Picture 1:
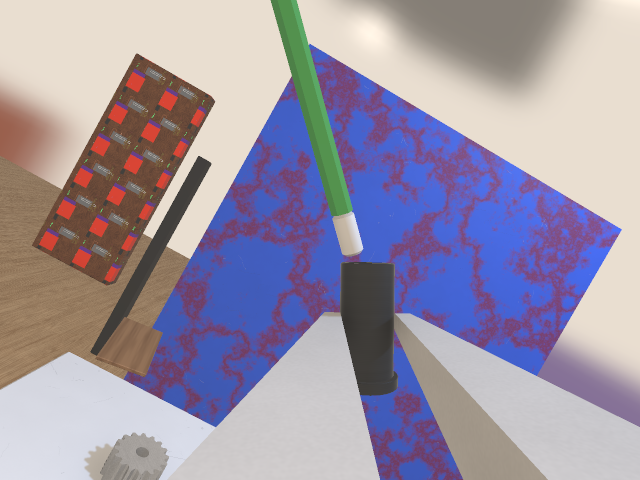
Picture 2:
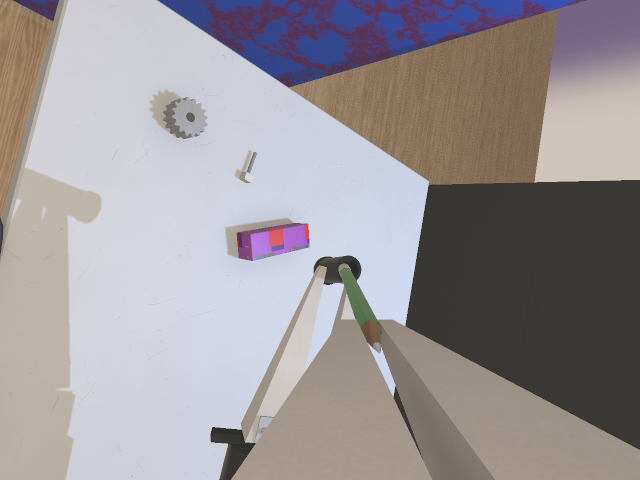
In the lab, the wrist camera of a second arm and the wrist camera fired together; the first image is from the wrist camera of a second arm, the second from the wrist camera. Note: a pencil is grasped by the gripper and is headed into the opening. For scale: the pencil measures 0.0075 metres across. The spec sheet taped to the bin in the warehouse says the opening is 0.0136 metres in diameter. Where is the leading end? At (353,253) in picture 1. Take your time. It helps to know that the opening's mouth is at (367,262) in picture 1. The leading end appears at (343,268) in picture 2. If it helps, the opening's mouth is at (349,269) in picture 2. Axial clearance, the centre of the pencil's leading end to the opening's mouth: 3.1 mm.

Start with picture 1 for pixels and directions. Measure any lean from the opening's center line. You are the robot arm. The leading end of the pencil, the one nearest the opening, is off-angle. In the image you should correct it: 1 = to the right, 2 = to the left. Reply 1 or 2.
2
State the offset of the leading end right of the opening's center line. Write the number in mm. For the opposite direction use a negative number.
-4.9
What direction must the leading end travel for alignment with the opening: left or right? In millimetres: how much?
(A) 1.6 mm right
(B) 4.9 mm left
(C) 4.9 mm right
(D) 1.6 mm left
C
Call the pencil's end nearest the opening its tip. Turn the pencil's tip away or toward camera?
toward
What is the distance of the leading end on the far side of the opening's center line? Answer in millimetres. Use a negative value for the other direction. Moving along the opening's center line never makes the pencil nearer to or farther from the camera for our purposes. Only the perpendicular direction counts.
-1.4
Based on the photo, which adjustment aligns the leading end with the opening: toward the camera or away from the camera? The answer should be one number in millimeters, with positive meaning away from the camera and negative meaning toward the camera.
1.4
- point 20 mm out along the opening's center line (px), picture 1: (368,205)
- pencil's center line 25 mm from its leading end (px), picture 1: (333,182)
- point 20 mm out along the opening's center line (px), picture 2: (362,268)
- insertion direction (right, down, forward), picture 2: [-0.34, 0.09, 0.93]
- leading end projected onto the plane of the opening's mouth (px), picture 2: (342,269)
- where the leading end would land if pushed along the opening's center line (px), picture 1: (353,262)
